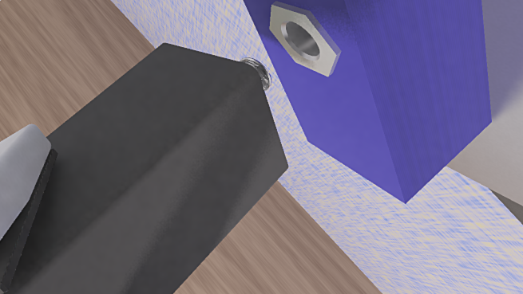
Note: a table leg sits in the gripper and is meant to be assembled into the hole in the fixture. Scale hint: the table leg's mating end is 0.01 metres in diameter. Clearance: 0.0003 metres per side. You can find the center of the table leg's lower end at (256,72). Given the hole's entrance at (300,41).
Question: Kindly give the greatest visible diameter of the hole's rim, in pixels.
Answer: 45 px
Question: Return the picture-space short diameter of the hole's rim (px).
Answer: 19 px
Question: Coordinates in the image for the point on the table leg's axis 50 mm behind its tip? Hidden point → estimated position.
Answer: (103,214)
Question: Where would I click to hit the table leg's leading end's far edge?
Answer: (248,79)
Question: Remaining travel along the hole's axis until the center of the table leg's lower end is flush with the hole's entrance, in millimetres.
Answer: 12.1 mm
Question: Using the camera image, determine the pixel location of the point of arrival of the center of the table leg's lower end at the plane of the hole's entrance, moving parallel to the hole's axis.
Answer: (291,42)
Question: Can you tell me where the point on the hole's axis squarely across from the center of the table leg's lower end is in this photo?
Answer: (263,72)
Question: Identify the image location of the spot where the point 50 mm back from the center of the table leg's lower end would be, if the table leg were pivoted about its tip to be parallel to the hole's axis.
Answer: (98,206)
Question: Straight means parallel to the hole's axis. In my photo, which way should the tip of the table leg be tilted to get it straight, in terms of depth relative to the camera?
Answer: Toward the camera
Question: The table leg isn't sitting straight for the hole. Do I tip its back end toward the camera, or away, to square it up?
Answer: Away
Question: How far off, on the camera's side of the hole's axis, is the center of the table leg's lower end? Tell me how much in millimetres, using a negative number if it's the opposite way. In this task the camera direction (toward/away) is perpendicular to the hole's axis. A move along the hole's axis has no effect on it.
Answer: -3.8
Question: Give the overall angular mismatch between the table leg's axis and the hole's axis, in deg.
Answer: 14°
